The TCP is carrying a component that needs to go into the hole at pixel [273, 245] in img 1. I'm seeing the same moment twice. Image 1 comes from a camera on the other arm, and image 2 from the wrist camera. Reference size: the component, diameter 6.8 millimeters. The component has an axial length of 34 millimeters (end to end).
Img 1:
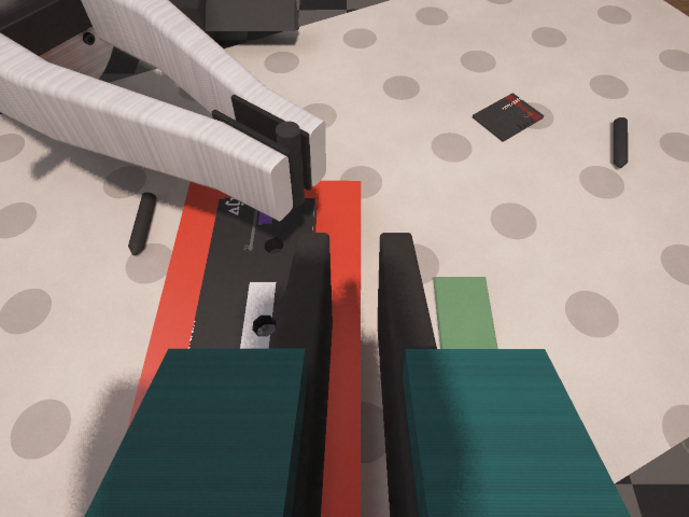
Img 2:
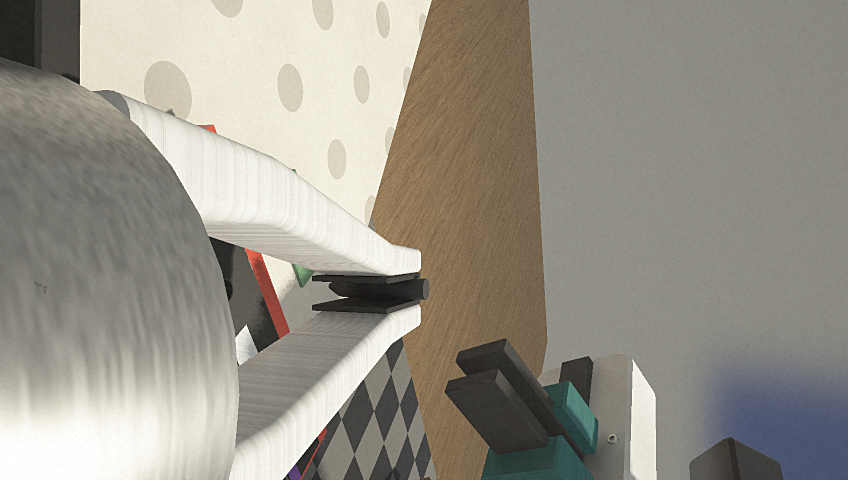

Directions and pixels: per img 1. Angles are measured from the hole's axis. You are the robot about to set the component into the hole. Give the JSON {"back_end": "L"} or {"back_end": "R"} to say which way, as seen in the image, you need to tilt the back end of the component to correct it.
{"back_end": "L"}

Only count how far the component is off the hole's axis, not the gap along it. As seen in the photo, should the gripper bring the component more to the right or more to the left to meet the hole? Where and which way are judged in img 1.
It should bring it more to the left.

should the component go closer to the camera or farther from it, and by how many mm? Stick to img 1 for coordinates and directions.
farther from the camera, 8.0 mm

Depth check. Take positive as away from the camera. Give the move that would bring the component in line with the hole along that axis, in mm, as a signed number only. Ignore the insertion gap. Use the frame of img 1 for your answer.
+8.0

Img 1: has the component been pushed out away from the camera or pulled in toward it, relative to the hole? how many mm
pulled in toward the camera, 8.0 mm
